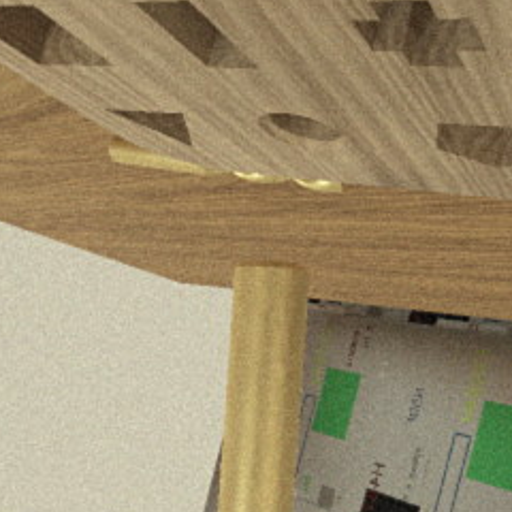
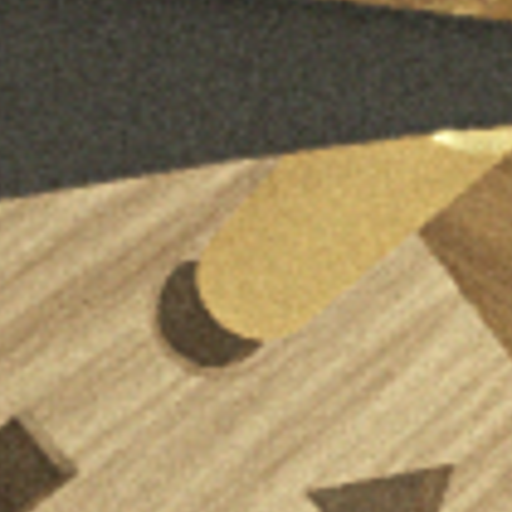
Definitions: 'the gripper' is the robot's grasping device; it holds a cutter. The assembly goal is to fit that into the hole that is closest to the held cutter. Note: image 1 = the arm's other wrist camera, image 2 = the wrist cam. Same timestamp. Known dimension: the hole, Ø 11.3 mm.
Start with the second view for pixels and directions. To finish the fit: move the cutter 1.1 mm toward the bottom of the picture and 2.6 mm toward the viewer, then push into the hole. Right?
Not yet. That move goes the wrong way. Tilt the cutter's tail end 10° toward the bottom of the picture and 4° toward the viewer, pivoting on its leading end. Move the cutter 1.1 mm toward the bottom of the picture and 2.6 mm away from the viewer. Then slide it straight in.
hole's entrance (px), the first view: (303, 133)
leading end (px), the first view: (272, 264)
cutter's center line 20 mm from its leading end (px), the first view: (262, 404)
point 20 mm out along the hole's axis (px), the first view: (268, 266)
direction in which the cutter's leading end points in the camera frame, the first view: [0.07, -1.00, -0.02]
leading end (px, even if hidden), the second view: (255, 283)
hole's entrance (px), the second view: (219, 309)
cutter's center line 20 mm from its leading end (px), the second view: (335, 206)
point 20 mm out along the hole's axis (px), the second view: (287, 286)
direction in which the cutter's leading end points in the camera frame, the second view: [-0.47, 0.31, 0.83]
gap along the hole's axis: 20.0 mm
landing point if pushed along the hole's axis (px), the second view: (190, 307)
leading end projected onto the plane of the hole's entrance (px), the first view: (308, 128)

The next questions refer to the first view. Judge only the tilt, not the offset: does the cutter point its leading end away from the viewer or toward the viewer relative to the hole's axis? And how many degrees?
1° toward
